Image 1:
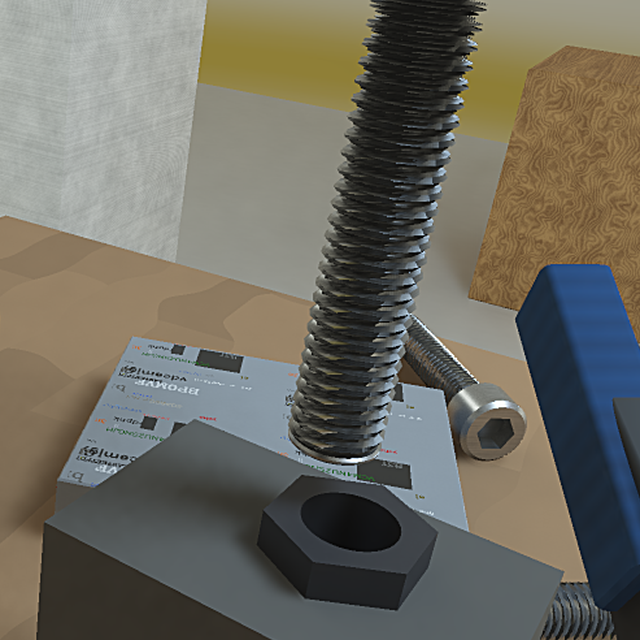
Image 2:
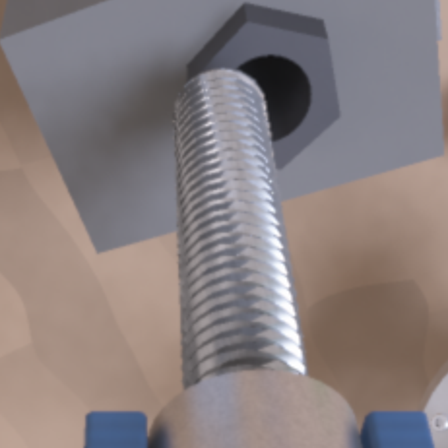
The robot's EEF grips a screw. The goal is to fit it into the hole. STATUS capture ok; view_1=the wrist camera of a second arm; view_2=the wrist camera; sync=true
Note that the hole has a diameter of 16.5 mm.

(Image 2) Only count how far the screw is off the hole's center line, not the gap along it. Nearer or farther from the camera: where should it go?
farther
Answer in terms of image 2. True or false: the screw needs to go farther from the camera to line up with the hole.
True
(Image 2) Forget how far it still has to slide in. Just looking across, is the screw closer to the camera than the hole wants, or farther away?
closer
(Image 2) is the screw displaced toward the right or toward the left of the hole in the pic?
toward the left
